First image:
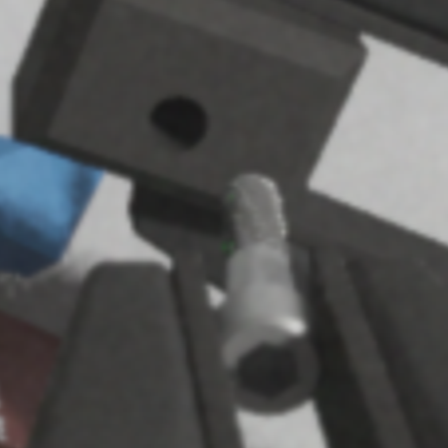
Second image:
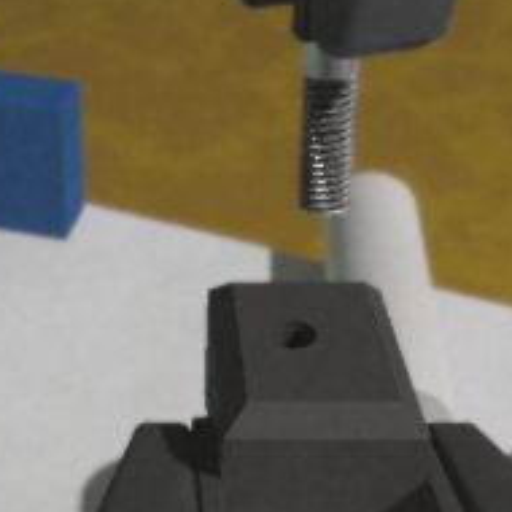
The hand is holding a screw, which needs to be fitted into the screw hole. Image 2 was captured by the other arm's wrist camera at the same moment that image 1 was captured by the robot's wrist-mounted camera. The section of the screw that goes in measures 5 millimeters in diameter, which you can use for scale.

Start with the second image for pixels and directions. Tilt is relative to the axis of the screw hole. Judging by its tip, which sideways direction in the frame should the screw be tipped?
Left

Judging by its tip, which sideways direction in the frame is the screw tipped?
Right

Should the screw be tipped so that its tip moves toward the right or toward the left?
Its tip should move toward the left.

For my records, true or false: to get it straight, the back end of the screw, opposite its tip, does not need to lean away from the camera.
True

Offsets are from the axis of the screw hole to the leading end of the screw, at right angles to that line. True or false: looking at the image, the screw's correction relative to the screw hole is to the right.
False

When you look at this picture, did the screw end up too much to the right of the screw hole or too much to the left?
right

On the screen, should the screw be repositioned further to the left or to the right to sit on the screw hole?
It should be repositioned further to the left.

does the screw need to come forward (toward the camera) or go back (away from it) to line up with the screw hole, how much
back, 3.6 mm

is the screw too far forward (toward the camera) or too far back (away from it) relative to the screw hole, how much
too far forward, 3.6 mm
